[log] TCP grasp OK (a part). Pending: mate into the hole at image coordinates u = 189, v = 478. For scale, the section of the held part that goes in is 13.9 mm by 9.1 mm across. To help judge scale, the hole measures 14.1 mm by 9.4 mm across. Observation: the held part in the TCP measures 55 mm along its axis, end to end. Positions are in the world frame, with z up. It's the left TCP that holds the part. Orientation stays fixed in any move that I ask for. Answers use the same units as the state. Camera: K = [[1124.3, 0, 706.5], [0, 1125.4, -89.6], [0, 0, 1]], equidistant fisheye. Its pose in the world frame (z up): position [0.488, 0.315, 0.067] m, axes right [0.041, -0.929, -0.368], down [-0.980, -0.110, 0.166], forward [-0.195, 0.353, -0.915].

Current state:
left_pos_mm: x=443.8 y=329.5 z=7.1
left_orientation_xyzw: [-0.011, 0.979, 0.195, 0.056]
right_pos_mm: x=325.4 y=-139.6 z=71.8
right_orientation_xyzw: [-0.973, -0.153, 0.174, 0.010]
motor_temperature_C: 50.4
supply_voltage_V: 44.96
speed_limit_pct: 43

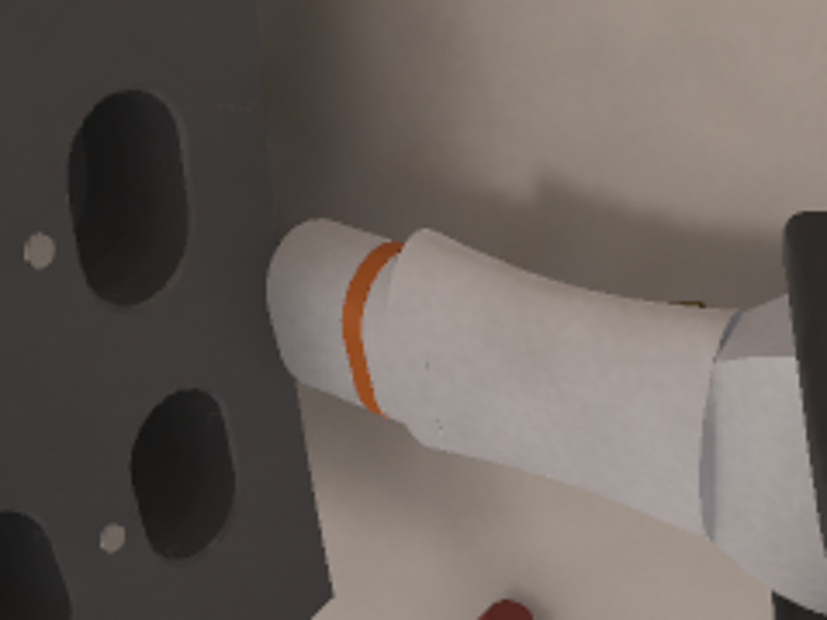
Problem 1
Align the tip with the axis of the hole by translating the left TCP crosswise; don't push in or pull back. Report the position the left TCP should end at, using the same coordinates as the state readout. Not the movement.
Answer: x=436.2 y=329.5 z=22.0
